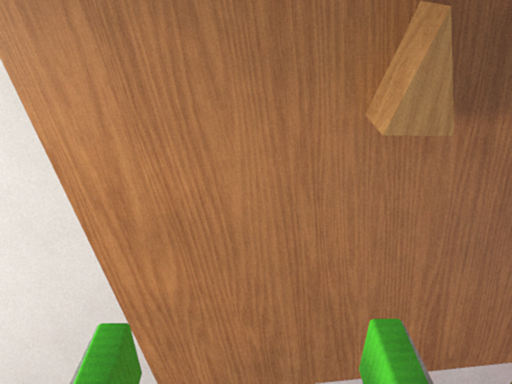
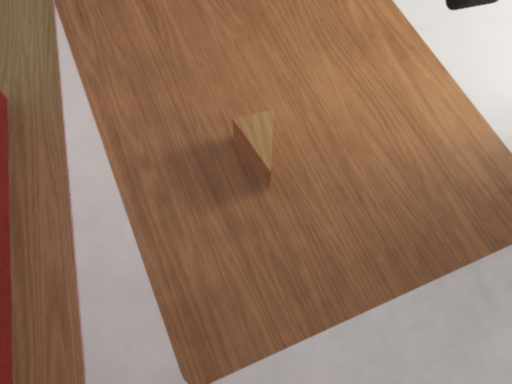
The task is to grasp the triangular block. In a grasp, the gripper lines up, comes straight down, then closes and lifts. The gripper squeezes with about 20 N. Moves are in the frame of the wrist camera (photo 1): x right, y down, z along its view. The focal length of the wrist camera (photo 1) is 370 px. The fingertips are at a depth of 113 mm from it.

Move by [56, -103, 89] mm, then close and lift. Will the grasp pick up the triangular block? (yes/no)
no

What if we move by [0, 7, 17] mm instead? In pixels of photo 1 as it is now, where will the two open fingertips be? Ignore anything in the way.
[152, 348] and [349, 344]

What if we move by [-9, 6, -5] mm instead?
[102, 378] and [338, 373]

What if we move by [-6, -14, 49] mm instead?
[160, 269] and [318, 267]

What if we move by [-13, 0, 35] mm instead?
[131, 311] and [304, 309]

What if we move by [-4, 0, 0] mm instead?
[122, 349] and [349, 345]

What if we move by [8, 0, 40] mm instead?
[186, 307] and [353, 305]
